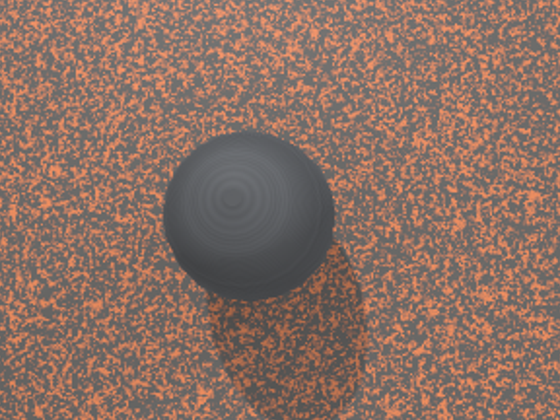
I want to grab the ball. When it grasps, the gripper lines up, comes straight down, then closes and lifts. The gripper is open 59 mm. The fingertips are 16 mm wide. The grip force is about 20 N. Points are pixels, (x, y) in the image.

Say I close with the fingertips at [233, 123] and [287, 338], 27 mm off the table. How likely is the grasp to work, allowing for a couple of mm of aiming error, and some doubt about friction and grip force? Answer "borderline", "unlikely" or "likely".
likely
